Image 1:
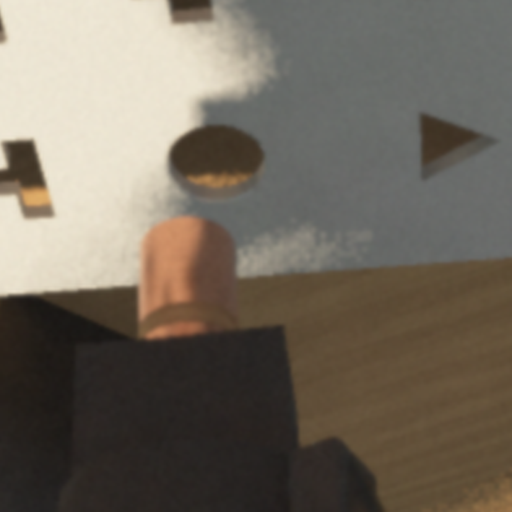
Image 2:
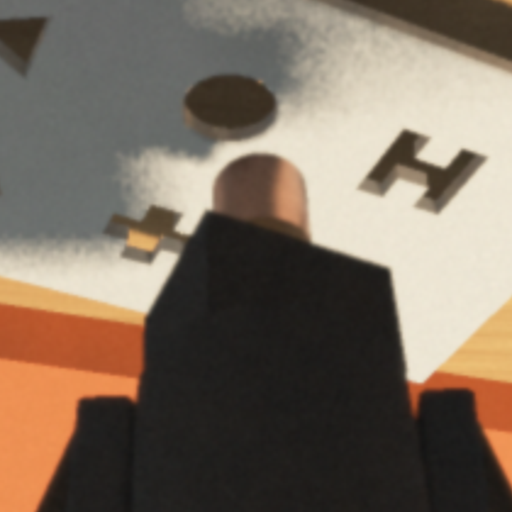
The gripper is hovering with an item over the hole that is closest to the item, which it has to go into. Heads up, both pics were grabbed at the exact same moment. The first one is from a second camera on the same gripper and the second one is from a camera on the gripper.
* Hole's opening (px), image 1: (216,164)
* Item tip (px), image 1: (187,245)
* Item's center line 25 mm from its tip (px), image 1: (192,451)
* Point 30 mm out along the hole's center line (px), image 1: (209,368)
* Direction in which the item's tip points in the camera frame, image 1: [-0.03, -0.82, 0.57]
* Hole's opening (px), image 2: (230,110)
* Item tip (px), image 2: (259,187)
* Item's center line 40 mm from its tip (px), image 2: (278,477)
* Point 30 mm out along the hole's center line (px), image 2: (228,324)
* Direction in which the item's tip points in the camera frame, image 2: [-0.08, -0.70, 0.71]
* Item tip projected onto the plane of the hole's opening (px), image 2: (258,112)
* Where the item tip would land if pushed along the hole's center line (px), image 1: (190,174)
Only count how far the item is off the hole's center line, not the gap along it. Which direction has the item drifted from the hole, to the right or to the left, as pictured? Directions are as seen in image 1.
It has drifted to the left.
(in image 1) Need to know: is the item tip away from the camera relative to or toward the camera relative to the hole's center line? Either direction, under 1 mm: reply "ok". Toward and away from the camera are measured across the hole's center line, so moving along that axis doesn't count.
Away
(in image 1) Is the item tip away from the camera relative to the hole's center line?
Yes
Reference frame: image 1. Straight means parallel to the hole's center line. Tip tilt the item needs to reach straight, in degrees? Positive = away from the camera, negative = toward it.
+9°
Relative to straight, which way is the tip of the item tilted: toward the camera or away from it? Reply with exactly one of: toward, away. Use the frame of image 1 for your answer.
toward
